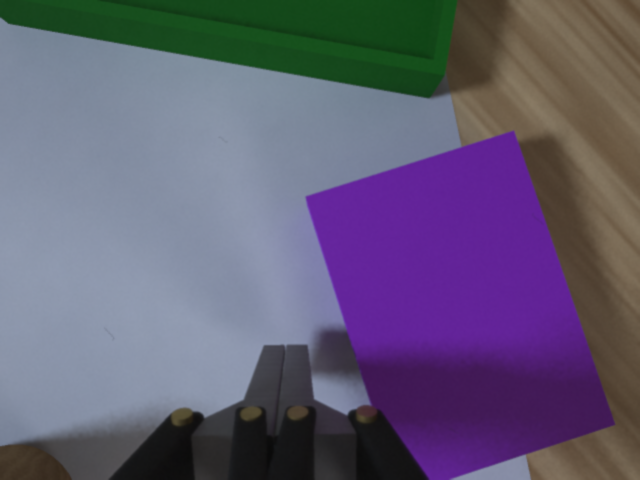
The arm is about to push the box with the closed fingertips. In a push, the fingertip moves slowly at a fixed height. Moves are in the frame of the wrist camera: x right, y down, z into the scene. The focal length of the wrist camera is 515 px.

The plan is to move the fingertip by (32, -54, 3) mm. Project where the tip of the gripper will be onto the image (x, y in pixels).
(391, 186)

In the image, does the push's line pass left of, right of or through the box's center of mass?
Left of it

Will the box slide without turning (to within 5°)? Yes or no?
No
